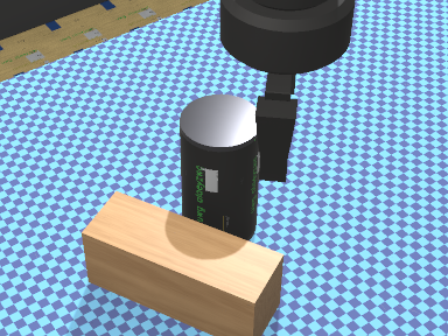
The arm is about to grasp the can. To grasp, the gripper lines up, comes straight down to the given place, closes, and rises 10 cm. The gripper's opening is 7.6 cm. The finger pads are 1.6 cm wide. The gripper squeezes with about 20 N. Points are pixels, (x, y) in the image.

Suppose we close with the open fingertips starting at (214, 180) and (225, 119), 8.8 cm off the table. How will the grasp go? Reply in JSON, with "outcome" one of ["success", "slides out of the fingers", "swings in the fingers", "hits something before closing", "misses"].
{"outcome": "success"}
